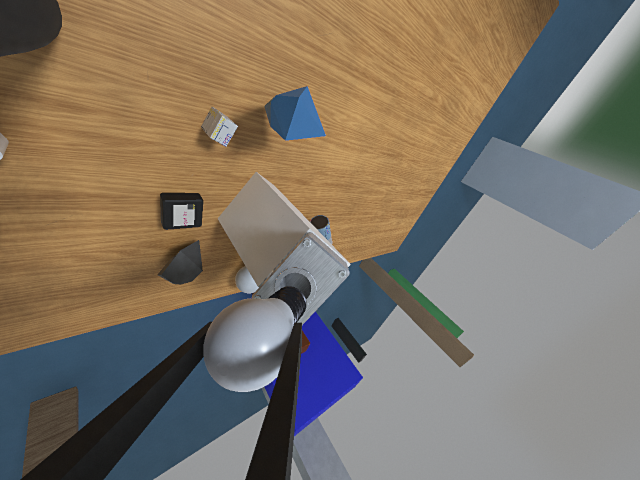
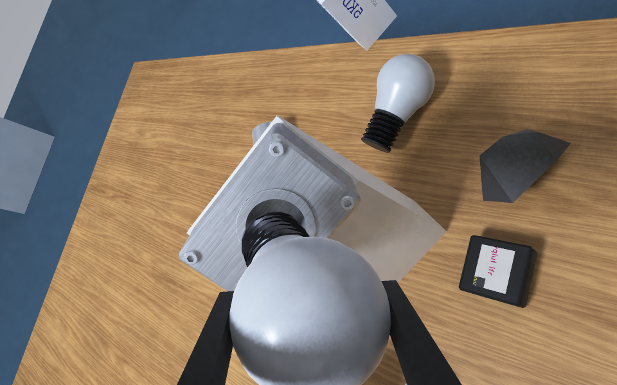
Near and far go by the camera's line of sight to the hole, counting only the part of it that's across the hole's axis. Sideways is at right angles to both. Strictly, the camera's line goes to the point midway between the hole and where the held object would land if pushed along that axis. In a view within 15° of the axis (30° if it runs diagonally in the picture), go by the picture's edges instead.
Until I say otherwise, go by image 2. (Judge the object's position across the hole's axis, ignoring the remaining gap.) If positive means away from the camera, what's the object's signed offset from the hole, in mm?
-3.1 mm

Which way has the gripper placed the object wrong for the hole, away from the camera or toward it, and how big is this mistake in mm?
Toward the camera, 3.1 mm.

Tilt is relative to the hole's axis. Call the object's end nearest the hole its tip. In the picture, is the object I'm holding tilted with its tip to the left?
Yes

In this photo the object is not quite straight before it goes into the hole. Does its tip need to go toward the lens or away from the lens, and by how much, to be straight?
Toward the lens, 3°

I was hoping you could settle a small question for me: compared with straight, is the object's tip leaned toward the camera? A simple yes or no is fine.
No

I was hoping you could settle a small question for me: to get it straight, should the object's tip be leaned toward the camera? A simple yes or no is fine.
Yes
